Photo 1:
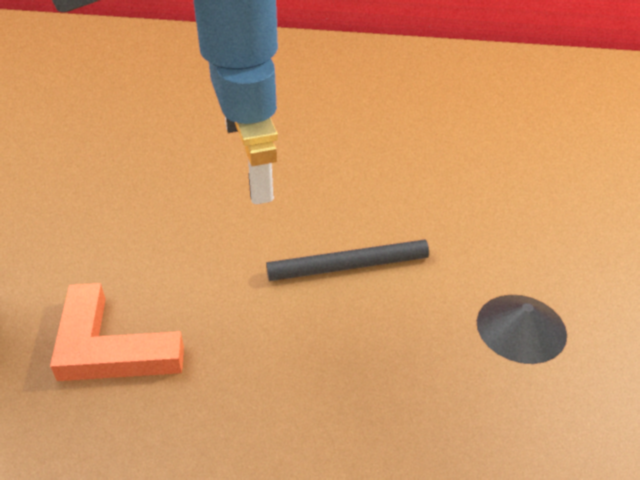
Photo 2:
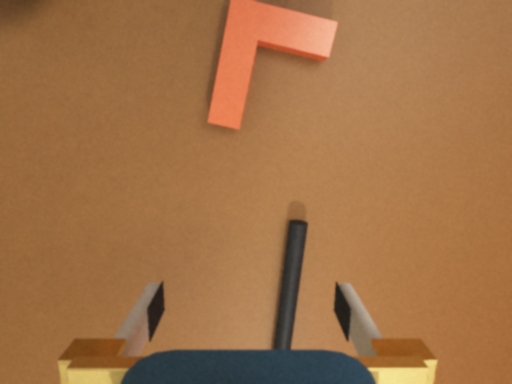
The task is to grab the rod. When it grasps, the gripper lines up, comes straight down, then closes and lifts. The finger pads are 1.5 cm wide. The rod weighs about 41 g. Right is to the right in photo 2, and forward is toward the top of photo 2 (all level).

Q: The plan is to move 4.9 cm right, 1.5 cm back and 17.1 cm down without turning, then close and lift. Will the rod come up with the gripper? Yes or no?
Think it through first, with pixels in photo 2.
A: Open fingertips: (258, 218) and (340, 219)
Their height above the table: 1.0 cm
Way in: clear.
The fingers overlap it by 0.9 cm from their tips.
Width at the pads: 1.8 cm
Once gripped, the pads press on it about 5° from head-on.
Weight: about 41 g
Center of mass: (289, 294), 7.9 cm horizontally from the middle of where it's gripped
The pads can hold that.
Answer: Yes

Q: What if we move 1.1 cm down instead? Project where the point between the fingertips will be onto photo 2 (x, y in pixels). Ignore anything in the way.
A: (249, 284)

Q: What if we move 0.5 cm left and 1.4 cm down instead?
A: (239, 282)

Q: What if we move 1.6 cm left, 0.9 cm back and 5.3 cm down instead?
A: (225, 265)

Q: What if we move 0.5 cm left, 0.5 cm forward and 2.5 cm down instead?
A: (240, 264)
